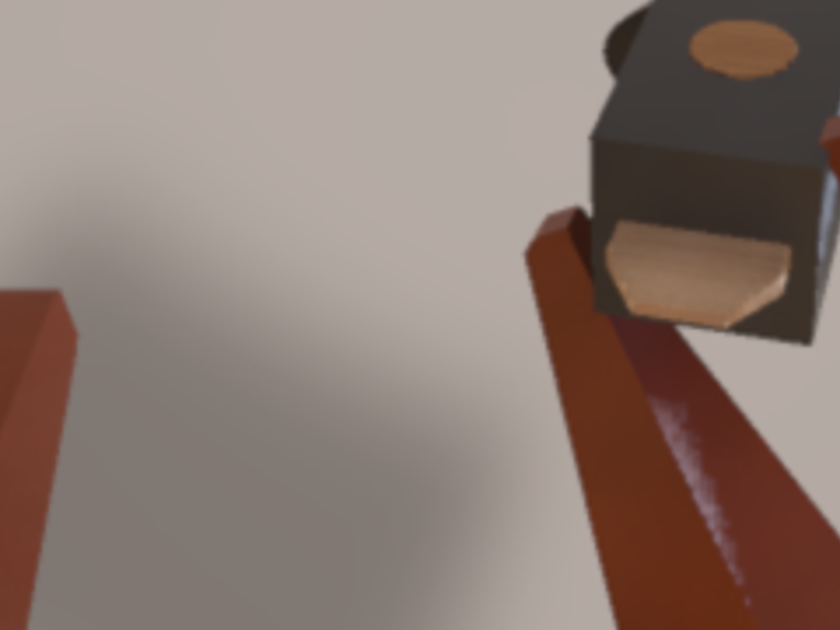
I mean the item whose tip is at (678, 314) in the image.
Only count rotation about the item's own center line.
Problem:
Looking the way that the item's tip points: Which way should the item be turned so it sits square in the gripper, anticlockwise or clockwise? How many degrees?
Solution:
30° clockwise

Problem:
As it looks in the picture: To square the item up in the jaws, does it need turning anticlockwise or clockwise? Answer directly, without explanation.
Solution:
anticlockwise
